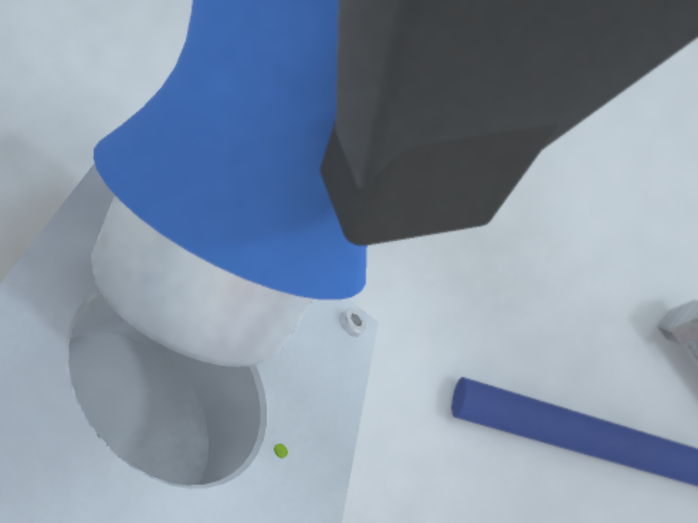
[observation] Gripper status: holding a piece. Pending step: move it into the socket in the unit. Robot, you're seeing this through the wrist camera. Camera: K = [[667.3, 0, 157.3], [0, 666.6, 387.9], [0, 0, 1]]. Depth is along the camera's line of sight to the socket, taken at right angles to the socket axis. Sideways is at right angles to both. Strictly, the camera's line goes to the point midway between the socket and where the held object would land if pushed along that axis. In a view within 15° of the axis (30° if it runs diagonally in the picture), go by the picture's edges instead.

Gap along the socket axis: 4.7 mm
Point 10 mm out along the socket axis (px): (218, 338)
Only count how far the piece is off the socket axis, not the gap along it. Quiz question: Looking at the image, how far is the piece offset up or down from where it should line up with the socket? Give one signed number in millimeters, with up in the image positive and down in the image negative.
+6.0 mm
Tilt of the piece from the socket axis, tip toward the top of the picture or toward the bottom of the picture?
Down
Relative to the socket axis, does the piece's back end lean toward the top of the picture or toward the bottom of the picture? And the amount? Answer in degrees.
Up, 16°
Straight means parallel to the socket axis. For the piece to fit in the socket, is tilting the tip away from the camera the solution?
Yes
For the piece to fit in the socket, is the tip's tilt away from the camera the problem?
No
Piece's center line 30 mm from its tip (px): (307, 66)
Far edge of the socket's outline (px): (225, 325)
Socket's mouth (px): (173, 377)
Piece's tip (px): (187, 300)
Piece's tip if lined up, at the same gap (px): (193, 359)
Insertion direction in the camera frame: [-0.50, 0.44, 0.75]
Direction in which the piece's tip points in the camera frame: [-0.39, 0.73, 0.57]
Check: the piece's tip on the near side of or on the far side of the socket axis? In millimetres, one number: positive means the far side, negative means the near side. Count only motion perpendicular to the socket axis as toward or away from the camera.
6.6
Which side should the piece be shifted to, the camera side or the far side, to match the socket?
The camera side, 6.6 mm.
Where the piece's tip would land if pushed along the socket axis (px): (168, 318)
